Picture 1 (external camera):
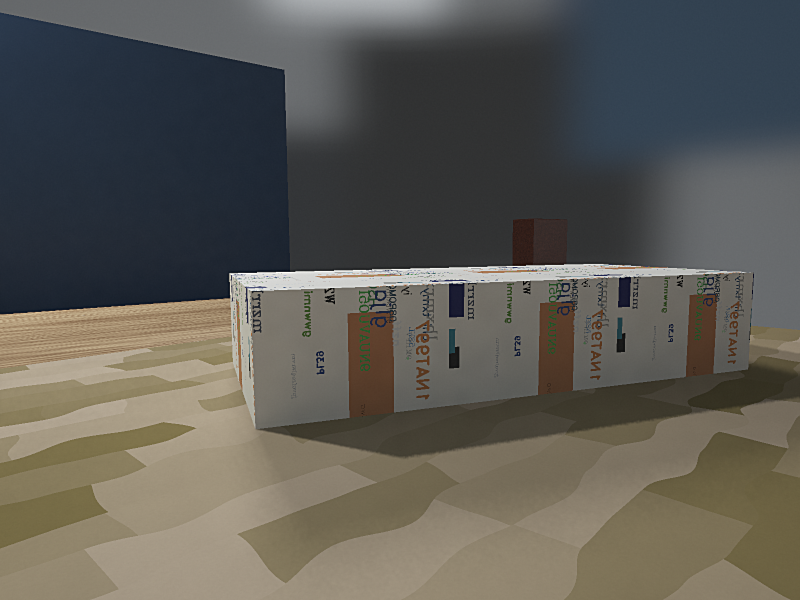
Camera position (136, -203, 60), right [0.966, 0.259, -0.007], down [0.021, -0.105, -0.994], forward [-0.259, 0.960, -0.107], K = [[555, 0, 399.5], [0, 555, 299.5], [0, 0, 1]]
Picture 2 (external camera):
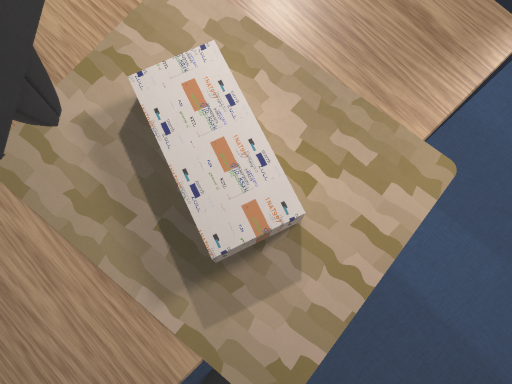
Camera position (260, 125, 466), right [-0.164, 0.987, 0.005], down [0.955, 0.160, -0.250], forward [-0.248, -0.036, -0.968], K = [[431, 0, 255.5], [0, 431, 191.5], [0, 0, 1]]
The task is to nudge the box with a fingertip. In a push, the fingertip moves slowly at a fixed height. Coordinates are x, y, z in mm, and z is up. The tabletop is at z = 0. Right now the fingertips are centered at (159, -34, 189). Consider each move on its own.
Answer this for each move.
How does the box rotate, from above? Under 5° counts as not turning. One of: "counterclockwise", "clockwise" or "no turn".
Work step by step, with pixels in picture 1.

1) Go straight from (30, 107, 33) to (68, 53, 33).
Center of mass: (481, 320)
Path: (362, 285) to (402, 295)
Looking along the push, its line passes 32 mm right of the center of mass.
Pushing on the right turns it counterclockwise.
Answer: counterclockwise

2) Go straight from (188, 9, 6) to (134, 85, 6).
Center of mass: (481, 320)
Path: (698, 390) to (542, 344)
Looking along the push, its line passes 39 mm right of the center of mass.
Pushing on the right turns it counterclockwise.
Answer: counterclockwise

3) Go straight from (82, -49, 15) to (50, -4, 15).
Center of mass: (481, 320)
Path: (360, 390) to (320, 355)
Looking along the push, its line passes 80 mm left of the center of mass.
Pushing on the left turns it clockwise.
Answer: clockwise

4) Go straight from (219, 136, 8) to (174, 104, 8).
Center of mass: (481, 320)
Path: (701, 331) to (622, 337)
Looking along the push, its line passes 1 mm left of the center of mass.
That leaves almost no lever to turn it.
Answer: no turn

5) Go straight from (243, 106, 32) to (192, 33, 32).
Center of mass: (481, 320)
Path: (774, 295) to (697, 310)
Looking along the push, its line passes 84 mm left of the center of mass.
Pushing on the left turns it clockwise.
Answer: clockwise

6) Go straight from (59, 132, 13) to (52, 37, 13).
Center of mass: (481, 320)
Path: (420, 315) to (360, 341)
Looking along the push, its line passes 52 mm right of the center of mass.
Pushing on the right turns it counterclockwise.
Answer: counterclockwise
